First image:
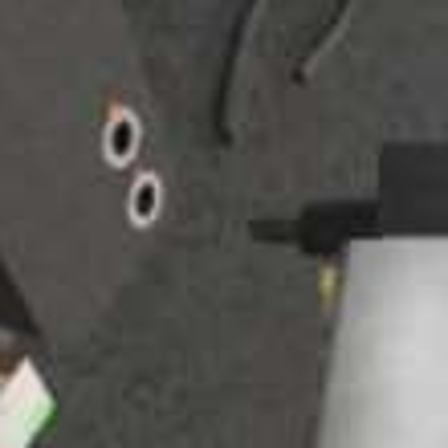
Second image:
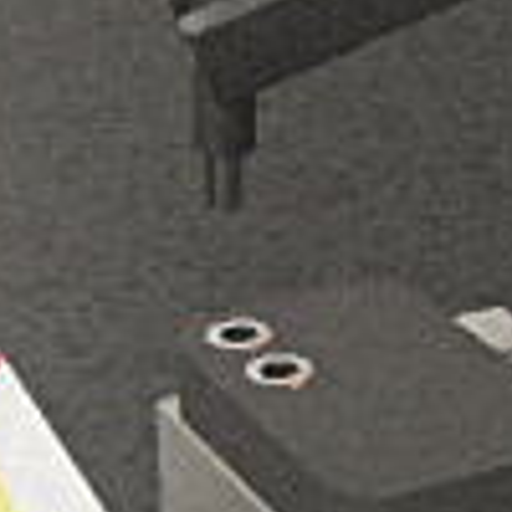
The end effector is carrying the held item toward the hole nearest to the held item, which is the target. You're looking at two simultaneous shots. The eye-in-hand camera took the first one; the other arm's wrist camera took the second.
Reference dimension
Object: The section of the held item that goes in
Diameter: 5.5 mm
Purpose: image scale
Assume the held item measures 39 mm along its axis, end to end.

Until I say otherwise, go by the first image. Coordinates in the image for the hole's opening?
(145, 200)
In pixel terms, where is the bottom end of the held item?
(254, 226)
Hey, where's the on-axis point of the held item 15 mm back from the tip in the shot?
(334, 229)
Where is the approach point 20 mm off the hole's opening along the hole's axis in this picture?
(245, 221)
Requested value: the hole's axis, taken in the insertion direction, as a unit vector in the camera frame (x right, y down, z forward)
[-0.94, -0.14, 0.30]
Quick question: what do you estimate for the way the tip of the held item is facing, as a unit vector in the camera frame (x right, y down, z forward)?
[-0.93, 0.02, 0.37]
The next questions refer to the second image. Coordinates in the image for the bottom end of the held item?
(224, 206)
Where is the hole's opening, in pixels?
(238, 334)
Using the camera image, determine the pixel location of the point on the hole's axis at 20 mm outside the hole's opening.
(234, 214)
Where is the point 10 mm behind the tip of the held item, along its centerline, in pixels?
(223, 149)
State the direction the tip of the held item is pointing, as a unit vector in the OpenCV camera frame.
[-0.03, 0.83, 0.55]
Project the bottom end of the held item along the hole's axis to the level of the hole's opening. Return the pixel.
(228, 331)
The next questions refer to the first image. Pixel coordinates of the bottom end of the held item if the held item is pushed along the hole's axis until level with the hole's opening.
(150, 203)
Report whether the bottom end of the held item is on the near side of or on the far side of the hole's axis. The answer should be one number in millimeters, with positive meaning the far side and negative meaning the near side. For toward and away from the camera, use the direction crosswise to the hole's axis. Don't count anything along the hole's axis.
1.9
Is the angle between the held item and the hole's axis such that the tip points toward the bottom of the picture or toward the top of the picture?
Down
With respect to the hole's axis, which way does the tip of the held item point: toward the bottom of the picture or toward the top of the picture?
Down
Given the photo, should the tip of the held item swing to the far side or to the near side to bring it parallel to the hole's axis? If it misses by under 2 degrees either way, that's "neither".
Near side
